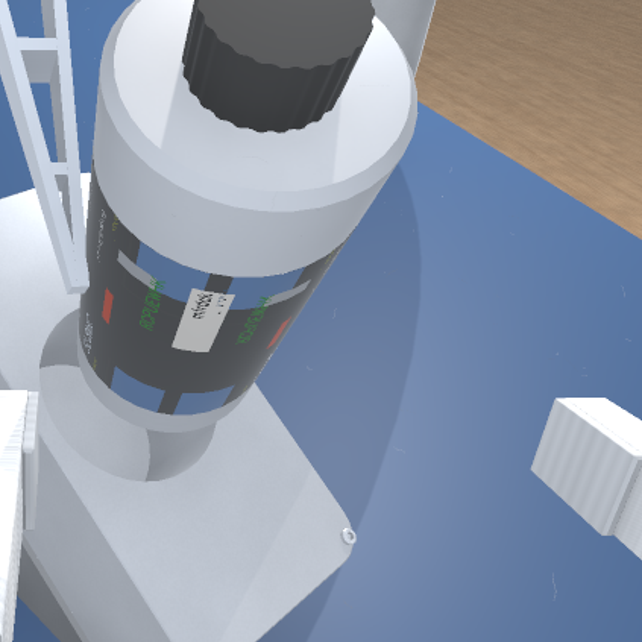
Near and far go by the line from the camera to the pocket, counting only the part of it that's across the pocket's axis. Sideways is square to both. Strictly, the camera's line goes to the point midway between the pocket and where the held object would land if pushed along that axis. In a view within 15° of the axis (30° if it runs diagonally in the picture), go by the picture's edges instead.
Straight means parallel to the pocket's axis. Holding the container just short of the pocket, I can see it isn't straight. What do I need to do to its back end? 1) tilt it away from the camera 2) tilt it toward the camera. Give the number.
1
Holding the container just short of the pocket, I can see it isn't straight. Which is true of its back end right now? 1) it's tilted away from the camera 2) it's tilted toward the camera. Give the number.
2
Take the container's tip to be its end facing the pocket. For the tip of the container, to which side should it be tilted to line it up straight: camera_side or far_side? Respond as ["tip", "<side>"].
["tip", "camera_side"]
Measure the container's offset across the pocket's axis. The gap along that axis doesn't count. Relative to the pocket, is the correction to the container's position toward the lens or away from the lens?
Toward the lens
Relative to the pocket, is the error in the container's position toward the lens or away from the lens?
Away from the lens
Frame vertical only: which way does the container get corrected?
Toward the bottom
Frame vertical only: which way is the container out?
Toward the top
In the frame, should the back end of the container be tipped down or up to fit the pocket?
down
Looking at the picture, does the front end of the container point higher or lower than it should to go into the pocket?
lower
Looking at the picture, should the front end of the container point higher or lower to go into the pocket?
higher
